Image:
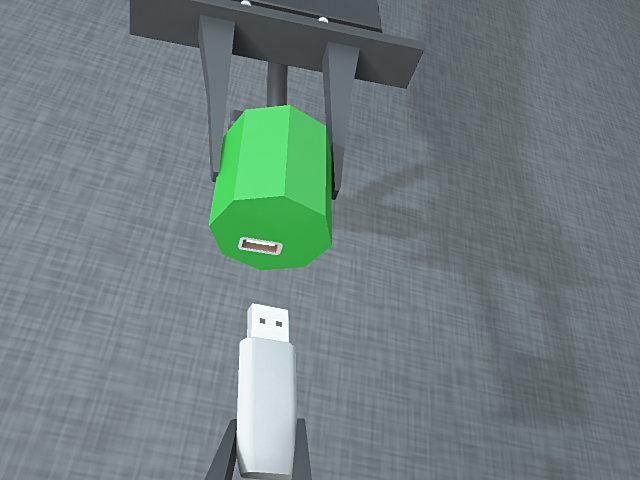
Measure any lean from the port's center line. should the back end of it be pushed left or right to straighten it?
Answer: left
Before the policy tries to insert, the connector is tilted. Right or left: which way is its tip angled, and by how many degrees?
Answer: Left, 3.6 degrees
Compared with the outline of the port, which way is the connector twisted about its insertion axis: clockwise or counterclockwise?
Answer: It's twisted clockwise.
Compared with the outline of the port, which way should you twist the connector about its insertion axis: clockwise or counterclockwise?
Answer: Twist it counterclockwise.
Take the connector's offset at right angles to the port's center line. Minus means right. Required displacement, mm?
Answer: 4 mm
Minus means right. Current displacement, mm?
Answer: -4 mm
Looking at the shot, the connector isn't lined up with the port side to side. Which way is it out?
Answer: Right
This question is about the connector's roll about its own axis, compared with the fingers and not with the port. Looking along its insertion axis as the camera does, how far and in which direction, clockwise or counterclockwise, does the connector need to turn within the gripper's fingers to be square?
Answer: It needs to turn 27.2° counterclockwise in the fingers.
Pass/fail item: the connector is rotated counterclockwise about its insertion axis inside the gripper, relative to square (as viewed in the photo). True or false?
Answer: False
